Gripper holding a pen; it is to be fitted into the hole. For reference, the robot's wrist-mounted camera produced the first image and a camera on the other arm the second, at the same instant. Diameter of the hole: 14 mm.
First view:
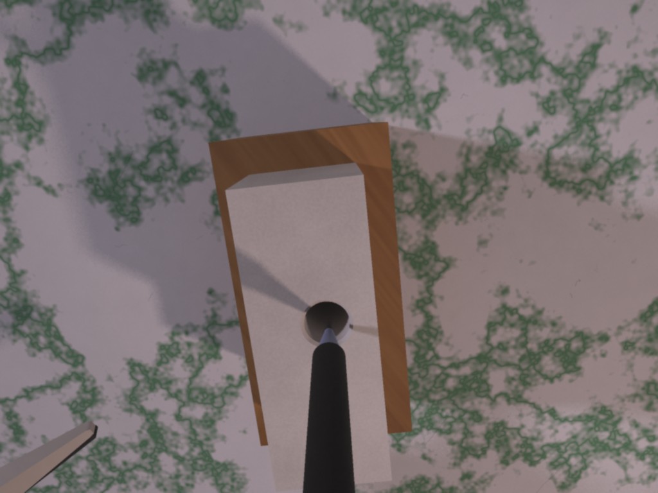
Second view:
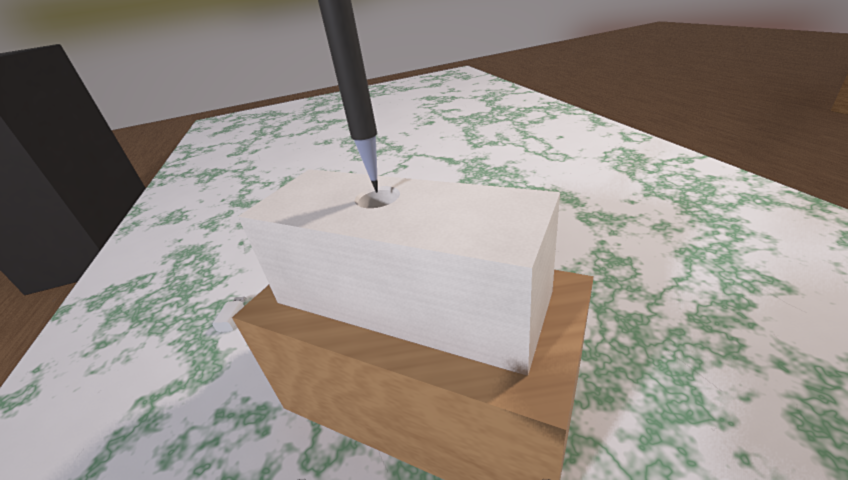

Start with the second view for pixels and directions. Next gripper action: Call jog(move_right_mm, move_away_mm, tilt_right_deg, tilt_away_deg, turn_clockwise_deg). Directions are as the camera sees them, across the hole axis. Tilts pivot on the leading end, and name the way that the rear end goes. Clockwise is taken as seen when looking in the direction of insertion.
jog(-0.2, -0.7, 0, 0, 0)
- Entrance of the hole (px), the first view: (326, 324)
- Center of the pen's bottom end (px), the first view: (328, 324)
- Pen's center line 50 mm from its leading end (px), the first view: (328, 430)
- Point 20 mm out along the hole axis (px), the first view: (326, 355)
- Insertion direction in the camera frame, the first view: [0.00, -0.25, 0.97]
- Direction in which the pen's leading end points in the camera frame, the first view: [0.00, -0.25, 0.97]
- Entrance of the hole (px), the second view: (377, 196)
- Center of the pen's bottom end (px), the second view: (376, 192)
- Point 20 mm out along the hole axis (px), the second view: (365, 141)
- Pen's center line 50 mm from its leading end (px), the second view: (341, 29)
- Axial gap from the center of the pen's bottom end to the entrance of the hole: 1 mm
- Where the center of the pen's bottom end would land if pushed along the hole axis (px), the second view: (377, 195)
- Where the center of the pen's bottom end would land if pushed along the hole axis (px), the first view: (328, 322)
